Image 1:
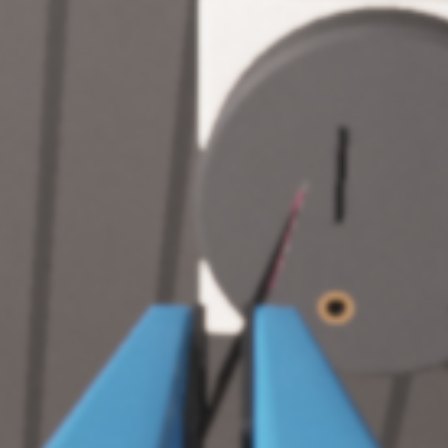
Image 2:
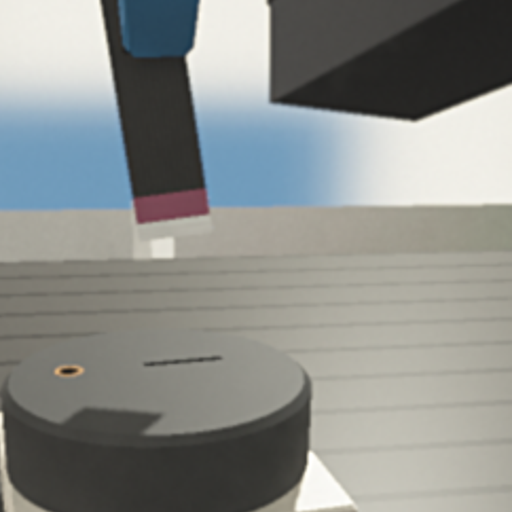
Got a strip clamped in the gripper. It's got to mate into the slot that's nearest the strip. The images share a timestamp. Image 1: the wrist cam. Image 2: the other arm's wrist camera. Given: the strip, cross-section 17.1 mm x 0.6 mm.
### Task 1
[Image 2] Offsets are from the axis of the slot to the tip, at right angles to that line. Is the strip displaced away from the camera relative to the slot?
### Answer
Yes
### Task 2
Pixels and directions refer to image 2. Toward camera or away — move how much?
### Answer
7.4 mm toward the camera.
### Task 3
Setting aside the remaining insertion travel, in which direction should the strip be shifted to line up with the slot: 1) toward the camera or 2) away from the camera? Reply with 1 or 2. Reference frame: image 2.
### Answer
1
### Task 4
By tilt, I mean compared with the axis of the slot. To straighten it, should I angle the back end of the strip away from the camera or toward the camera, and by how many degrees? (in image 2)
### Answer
Toward the camera, 6 degrees
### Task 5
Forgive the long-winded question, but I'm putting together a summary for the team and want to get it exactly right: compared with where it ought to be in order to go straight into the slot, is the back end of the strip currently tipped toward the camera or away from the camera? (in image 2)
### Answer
Away
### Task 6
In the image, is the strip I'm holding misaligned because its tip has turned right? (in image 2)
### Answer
Yes
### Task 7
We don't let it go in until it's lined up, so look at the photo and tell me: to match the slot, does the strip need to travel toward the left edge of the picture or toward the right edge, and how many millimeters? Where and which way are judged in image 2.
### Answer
Toward the right edge, 1.2 mm
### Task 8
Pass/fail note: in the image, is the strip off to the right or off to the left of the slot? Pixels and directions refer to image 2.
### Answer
Off to the left
